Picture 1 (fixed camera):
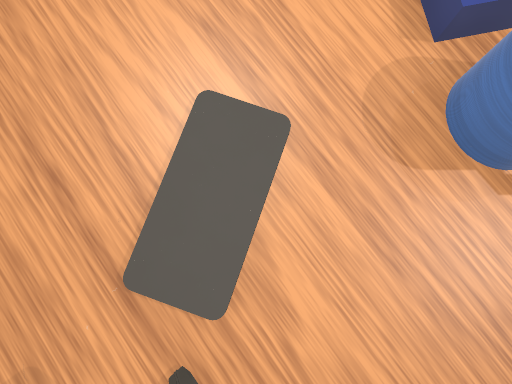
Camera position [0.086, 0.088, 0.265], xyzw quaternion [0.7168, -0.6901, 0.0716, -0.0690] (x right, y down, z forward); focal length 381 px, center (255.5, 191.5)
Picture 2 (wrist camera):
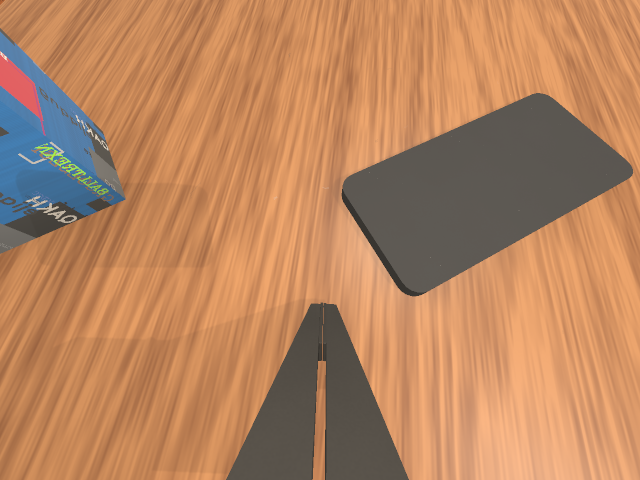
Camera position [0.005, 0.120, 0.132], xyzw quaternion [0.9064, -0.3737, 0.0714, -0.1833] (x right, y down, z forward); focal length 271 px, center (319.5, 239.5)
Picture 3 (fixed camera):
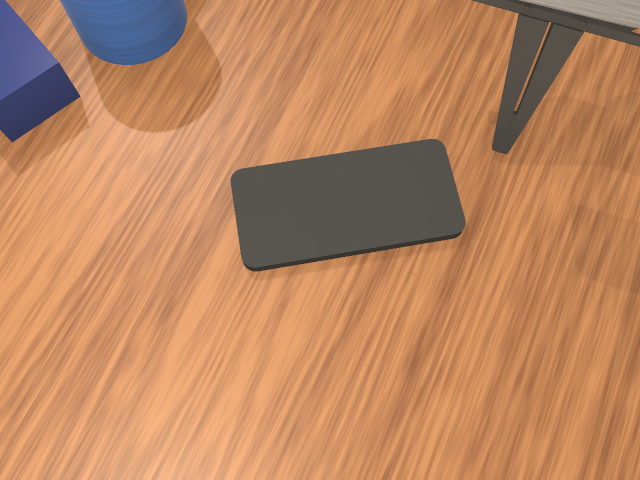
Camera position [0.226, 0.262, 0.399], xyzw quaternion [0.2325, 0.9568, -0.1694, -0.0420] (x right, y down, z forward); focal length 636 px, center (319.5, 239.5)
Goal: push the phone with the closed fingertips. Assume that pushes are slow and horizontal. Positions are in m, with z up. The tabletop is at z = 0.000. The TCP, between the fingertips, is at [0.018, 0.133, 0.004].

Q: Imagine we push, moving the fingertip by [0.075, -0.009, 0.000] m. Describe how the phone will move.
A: It slides along with almost no turn.

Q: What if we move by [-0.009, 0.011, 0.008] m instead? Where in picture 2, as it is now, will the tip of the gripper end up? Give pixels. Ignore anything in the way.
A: [291, 303]

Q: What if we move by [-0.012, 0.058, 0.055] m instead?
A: [170, 180]

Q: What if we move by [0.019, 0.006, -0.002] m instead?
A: [342, 274]
